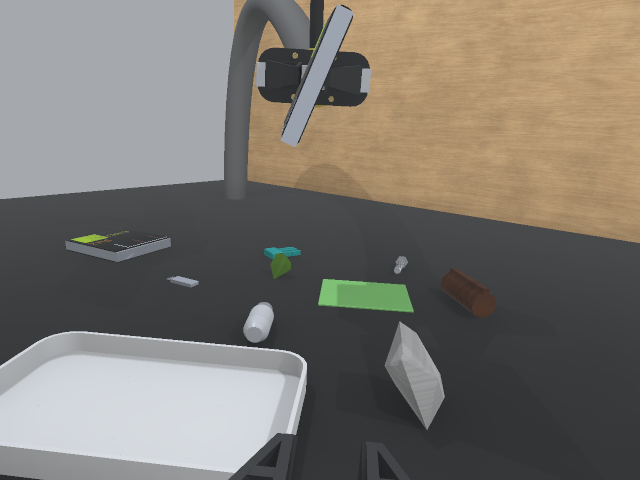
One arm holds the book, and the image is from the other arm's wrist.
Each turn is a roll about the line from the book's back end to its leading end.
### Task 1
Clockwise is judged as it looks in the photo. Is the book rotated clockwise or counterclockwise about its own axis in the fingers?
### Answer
Clockwise

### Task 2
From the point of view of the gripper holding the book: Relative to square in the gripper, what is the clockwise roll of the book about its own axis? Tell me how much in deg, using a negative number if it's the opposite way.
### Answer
-21

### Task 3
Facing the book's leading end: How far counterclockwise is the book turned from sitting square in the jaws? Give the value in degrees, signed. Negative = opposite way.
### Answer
-21

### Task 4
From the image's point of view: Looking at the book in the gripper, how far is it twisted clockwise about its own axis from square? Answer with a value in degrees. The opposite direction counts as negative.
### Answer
21
